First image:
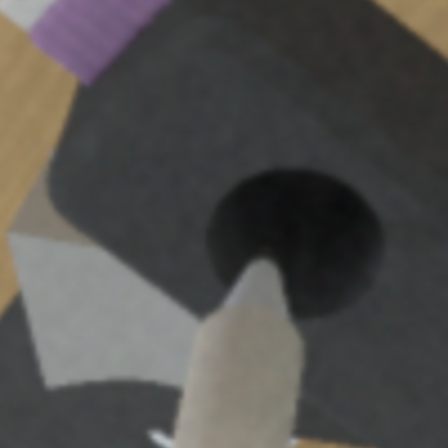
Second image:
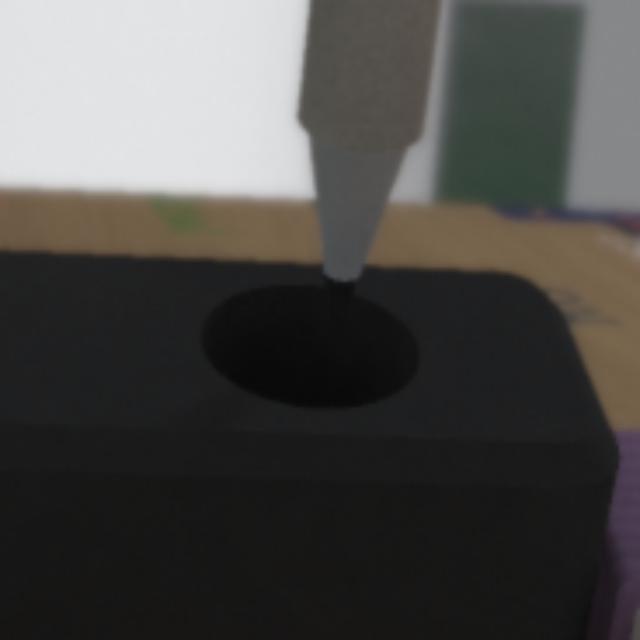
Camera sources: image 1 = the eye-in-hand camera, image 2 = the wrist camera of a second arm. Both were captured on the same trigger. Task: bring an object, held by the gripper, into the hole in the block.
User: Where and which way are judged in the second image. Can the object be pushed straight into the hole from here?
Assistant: Yes. It's lined up and straight, so slide it straight in.
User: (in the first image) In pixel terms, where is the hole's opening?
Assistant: (295, 245)
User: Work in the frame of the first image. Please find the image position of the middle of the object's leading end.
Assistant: (267, 249)
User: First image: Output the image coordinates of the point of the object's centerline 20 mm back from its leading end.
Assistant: (241, 390)
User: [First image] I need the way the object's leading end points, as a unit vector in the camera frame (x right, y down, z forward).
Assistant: [0.16, -0.51, 0.84]
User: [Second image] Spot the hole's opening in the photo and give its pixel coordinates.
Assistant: (310, 343)
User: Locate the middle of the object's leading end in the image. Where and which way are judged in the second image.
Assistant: (336, 318)
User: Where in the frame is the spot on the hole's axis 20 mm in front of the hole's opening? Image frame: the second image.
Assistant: (340, 70)
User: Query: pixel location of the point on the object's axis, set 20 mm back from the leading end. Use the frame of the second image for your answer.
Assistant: (370, 45)
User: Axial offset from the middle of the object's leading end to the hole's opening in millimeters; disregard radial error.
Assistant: 1 mm
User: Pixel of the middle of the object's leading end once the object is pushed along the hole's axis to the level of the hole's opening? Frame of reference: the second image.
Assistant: (334, 333)
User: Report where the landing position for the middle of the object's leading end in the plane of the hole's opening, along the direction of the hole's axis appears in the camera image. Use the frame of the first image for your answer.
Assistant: (268, 242)
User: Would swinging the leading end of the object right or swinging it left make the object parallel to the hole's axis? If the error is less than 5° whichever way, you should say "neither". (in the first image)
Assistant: neither
